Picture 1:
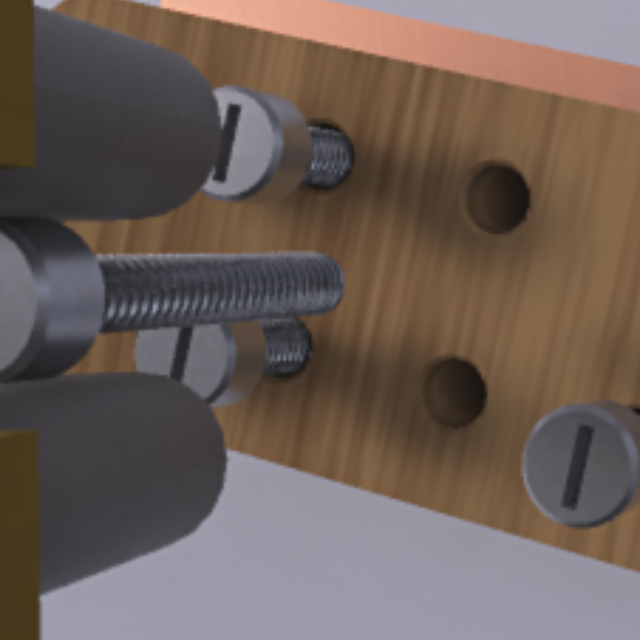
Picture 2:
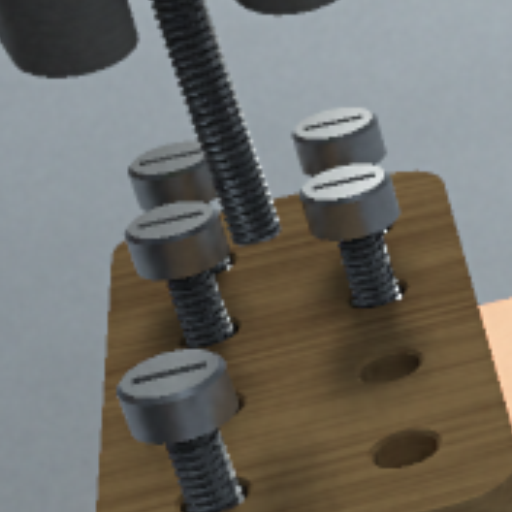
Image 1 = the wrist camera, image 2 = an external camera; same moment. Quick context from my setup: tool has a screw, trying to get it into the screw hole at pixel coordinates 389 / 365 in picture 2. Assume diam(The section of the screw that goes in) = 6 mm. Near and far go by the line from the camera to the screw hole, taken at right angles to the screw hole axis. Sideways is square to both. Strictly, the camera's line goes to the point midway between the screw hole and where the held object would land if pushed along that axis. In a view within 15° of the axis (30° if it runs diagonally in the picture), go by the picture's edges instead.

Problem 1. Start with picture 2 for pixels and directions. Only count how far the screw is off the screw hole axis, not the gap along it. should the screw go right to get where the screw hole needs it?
yes
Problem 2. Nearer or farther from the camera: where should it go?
nearer
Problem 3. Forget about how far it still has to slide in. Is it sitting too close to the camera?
No
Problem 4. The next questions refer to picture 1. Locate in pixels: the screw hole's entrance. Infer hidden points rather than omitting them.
(495, 198)
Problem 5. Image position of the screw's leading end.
(319, 283)
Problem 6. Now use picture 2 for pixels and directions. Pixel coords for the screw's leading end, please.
(257, 235)
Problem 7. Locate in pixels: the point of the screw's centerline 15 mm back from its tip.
(218, 121)
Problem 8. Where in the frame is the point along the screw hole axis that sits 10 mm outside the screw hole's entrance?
(368, 293)
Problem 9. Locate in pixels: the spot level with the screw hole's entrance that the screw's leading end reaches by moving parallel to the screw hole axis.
(296, 359)
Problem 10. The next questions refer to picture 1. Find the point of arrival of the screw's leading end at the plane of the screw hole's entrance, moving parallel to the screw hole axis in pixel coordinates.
(410, 282)
